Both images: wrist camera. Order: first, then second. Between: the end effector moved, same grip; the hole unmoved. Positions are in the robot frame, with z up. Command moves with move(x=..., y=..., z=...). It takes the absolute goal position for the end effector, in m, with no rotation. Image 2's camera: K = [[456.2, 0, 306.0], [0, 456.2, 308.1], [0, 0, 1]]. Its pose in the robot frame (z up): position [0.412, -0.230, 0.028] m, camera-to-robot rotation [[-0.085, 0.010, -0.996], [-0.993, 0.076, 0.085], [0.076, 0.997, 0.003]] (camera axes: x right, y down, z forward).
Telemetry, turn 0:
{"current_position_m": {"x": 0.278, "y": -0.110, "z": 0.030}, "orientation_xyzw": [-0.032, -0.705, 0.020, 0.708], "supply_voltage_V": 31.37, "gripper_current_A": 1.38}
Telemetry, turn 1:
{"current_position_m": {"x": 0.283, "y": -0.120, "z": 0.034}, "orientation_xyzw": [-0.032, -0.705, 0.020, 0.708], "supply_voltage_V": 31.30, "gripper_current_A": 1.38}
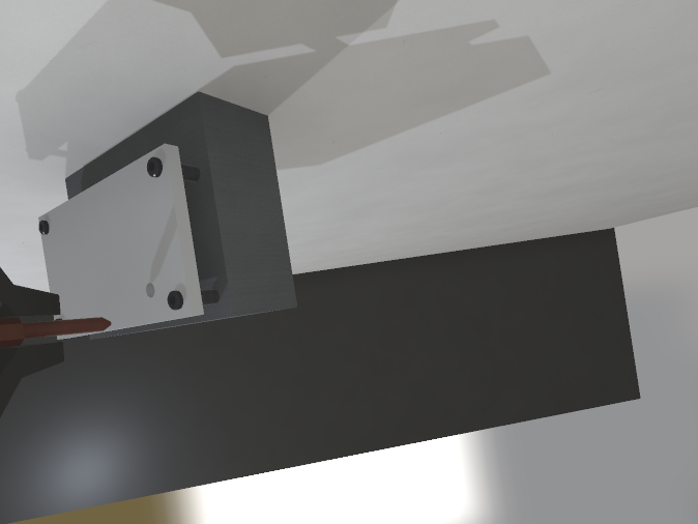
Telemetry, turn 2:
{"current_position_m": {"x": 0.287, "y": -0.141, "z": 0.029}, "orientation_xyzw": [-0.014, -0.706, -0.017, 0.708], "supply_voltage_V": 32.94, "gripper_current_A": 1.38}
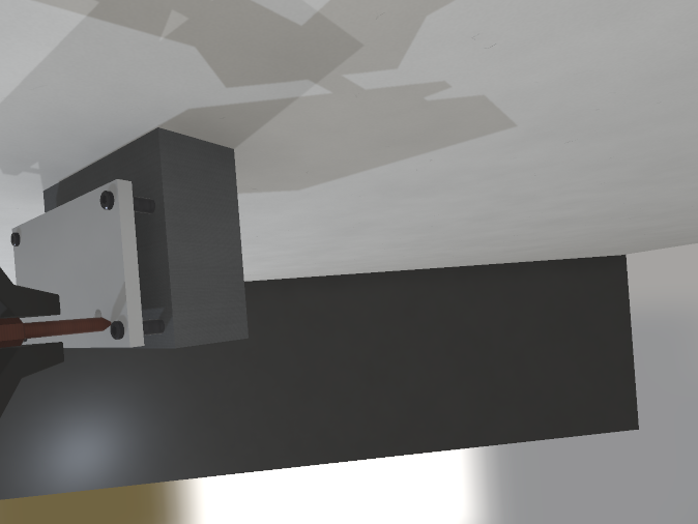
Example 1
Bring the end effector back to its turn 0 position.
move(x=0.278, y=-0.110, z=0.030)
